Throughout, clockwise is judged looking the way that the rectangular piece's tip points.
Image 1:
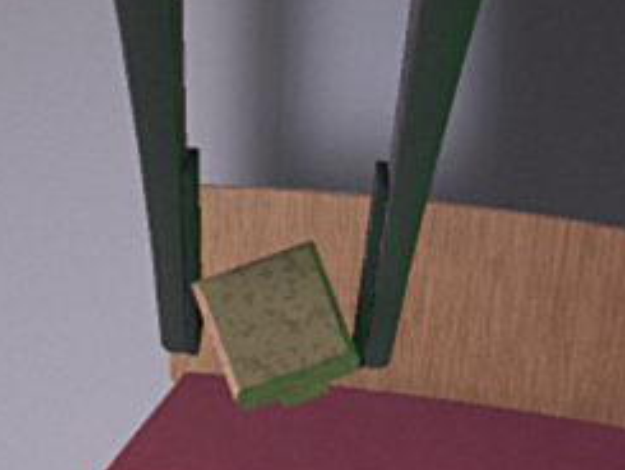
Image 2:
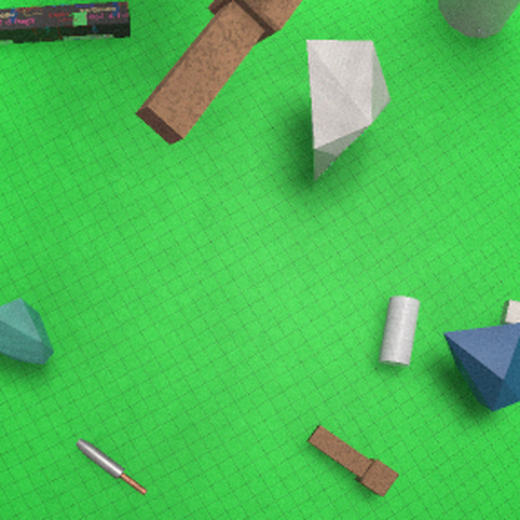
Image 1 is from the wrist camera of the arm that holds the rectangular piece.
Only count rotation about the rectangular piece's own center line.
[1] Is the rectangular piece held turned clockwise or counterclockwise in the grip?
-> counterclockwise

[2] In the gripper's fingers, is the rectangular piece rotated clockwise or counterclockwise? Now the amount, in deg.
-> counterclockwise, 24°
